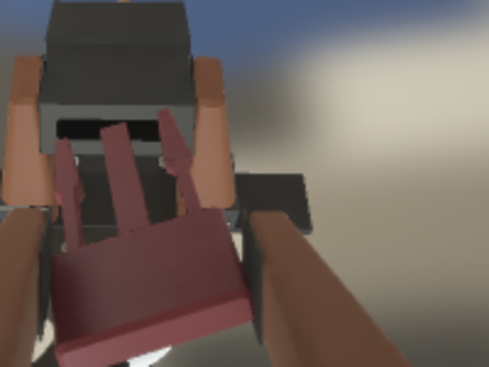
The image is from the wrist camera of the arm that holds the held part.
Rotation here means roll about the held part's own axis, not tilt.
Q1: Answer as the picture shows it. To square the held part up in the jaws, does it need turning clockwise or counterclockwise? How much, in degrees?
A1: Clockwise, 13°
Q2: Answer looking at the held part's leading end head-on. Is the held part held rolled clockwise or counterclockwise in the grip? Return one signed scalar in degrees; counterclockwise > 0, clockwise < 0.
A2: -13
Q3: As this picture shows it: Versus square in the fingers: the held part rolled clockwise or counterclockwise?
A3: Counterclockwise
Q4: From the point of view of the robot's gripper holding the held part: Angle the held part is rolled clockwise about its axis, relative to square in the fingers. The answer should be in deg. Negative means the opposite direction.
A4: -13
